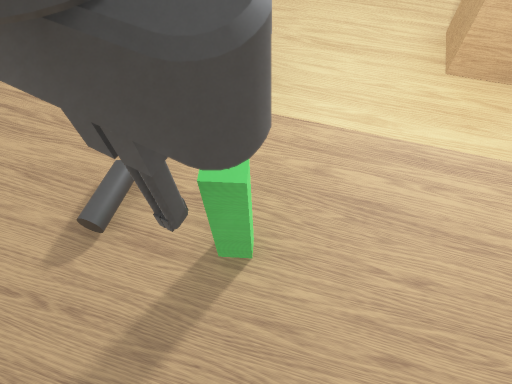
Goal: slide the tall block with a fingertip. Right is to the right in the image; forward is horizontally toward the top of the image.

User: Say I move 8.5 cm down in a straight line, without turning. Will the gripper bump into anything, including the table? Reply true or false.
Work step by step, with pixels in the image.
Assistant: Path of the gripper's tip: (174, 217) to (195, 264)
Height above the table: 10.7 cm to 2.1 cm
Nothing is in the way.
Answer: false
